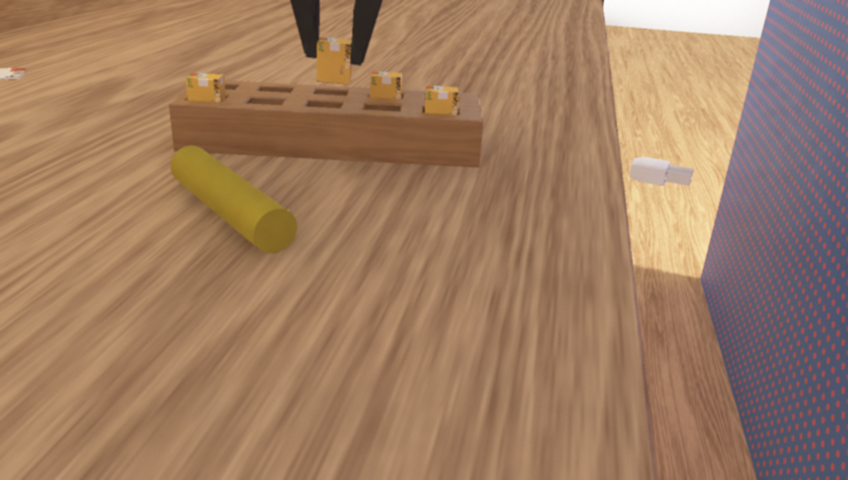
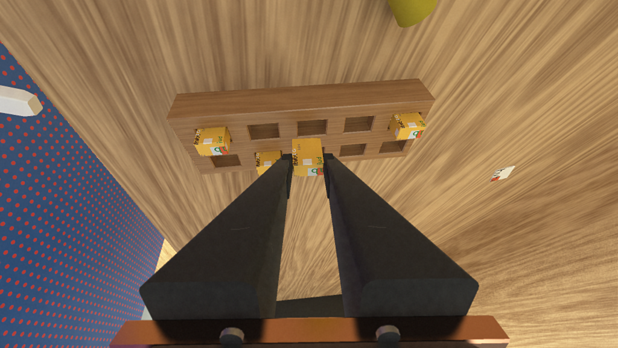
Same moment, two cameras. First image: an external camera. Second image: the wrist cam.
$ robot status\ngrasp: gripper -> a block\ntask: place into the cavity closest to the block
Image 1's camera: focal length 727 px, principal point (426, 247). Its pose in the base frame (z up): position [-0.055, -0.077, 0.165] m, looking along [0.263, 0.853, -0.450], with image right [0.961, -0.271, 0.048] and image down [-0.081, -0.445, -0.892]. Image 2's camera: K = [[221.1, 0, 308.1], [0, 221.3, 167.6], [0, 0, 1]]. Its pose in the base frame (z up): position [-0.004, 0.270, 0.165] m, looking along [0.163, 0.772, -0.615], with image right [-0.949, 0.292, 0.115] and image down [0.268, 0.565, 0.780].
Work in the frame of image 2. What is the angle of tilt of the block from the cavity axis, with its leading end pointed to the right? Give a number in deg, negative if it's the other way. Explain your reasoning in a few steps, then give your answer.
Leading end at (306, 144)
20 mm back along its center line: (307, 164)
If it were straight, that would be at (309, 164)
The difference has a component of 1.3 px to the left
At about 1.41 px/mm, that's 1.3 / 1.41 = 0.9 mm
Its tail end leans asin(0.9 / 20) = 3° that way, so its leading end points to the right
Answer: 3
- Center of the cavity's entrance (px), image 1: (324, 103)
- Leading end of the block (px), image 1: (333, 80)
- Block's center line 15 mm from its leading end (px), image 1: (334, 57)
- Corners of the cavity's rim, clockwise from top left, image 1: (308, 99), (343, 101), (340, 108), (304, 106)
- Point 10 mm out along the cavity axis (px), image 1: (323, 88)
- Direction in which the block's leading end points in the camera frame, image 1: [-0.10, 0.88, 0.46]
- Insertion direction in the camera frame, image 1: [-0.05, 0.89, 0.45]
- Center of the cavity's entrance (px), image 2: (312, 128)
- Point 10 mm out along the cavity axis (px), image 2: (313, 137)
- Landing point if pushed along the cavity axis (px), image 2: (304, 130)
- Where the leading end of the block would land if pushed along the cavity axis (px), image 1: (334, 103)
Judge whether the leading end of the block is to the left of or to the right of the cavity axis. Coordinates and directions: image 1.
Right
